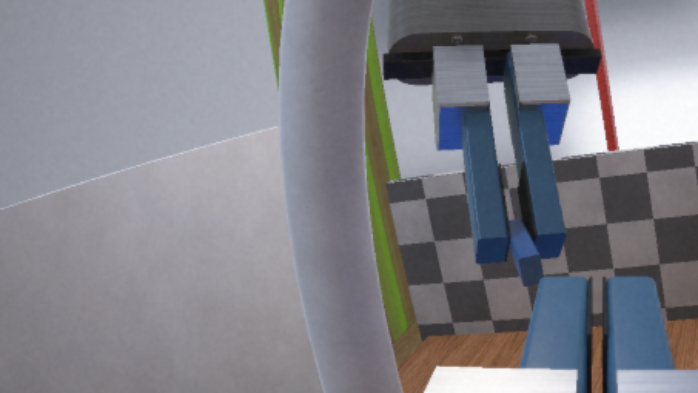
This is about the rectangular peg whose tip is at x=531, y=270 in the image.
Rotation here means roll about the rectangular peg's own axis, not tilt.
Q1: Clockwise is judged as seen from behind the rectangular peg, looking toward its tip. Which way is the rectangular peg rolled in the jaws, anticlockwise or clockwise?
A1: Clockwise
